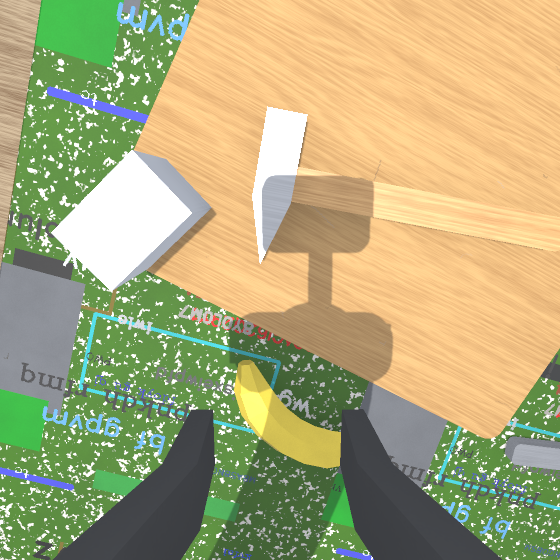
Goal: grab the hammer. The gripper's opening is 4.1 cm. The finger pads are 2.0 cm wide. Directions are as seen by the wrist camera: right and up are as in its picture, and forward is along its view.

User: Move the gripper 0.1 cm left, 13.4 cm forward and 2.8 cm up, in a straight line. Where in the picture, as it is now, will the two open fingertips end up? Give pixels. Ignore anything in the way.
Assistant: (245, 316) and (310, 316)

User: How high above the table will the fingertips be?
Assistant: 3.7 cm

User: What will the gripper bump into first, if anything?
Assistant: Nothing
